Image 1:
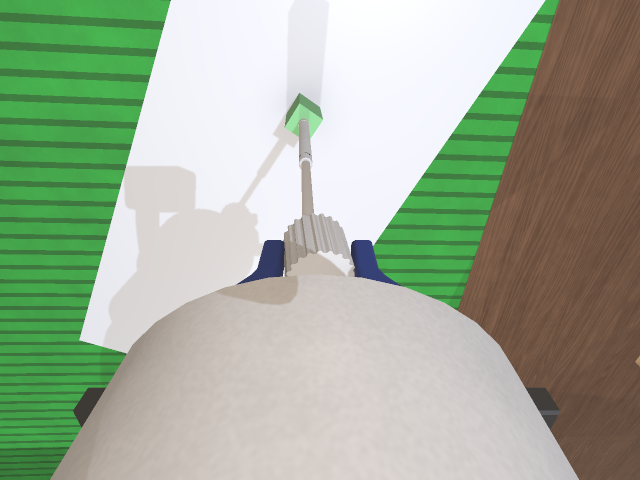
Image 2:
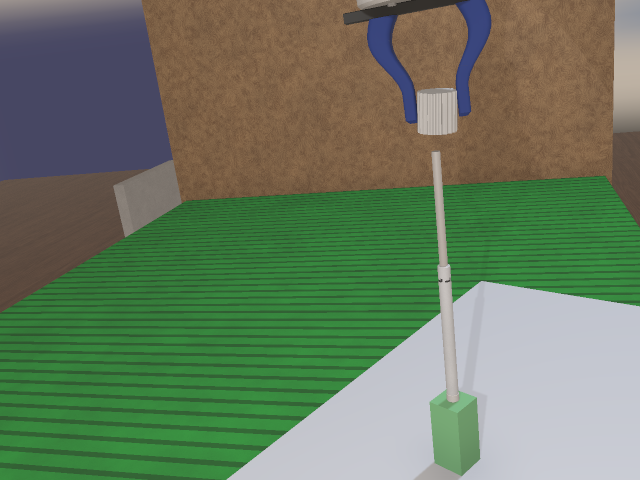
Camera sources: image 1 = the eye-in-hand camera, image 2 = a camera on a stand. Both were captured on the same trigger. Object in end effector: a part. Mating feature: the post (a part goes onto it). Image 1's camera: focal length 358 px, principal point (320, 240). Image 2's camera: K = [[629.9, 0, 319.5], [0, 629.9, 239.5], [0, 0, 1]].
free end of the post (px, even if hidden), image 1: (308, 226)
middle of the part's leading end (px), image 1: (314, 239)
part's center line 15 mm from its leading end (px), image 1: (318, 264)
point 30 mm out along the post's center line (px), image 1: (310, 271)
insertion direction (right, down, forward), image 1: [-0.05, -0.52, 0.85]
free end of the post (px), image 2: (435, 151)
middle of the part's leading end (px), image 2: (437, 131)
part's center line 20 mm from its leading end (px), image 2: (437, 95)
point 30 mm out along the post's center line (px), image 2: (432, 99)
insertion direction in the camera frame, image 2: [0.12, 0.94, 0.30]
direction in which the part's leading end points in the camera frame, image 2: [0.07, 0.93, 0.36]
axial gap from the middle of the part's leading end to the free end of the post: 11.6 mm
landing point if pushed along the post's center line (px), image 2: (438, 150)
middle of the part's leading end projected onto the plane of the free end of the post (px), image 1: (312, 224)
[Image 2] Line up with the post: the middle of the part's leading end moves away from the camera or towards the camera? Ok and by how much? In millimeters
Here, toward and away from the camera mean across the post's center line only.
towards, 0.5 mm
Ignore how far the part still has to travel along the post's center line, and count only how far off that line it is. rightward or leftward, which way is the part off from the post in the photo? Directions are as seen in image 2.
rightward
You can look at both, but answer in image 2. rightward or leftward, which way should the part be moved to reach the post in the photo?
leftward
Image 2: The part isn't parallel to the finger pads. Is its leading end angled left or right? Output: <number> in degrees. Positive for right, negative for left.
-6.5
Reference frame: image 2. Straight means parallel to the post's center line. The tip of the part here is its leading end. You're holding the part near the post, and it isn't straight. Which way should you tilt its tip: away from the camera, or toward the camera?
toward
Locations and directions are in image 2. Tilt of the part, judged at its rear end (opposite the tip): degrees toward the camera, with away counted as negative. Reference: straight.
2.6°
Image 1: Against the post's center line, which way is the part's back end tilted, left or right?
right
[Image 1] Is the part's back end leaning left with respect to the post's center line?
no
